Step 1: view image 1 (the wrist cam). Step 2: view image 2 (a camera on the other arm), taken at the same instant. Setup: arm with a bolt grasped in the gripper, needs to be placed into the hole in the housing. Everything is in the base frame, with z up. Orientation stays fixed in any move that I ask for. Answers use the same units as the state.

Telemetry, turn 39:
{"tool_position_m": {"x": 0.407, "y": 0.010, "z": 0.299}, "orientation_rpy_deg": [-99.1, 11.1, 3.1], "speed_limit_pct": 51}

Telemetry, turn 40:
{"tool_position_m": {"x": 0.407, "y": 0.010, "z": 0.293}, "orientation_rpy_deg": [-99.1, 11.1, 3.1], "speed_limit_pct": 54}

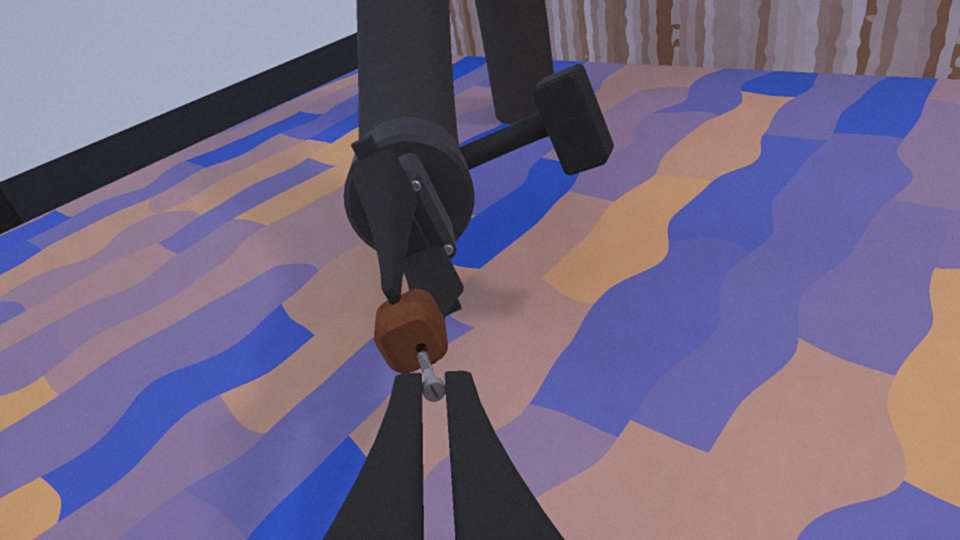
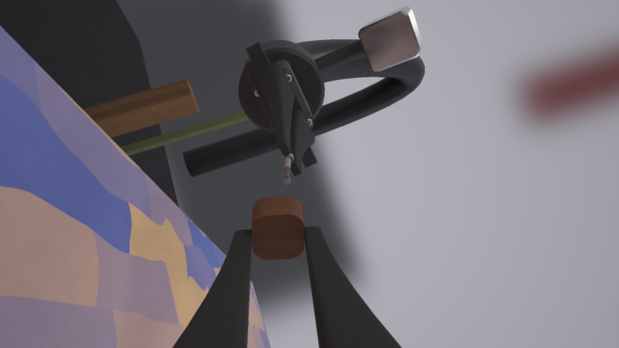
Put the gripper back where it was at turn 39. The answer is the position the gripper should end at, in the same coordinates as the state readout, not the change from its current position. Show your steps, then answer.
Now at {"x": 0.407, "y": 0.010, "z": 0.293}
Move by {"x": 0.000, "y": 0.000, "z": 0.006}
x: 0.407 + 0.000 = 0.407
y: 0.010 + 0.000 = 0.010
z: 0.293 + 0.006 = 0.299
Answer: {"x": 0.407, "y": 0.010, "z": 0.299}
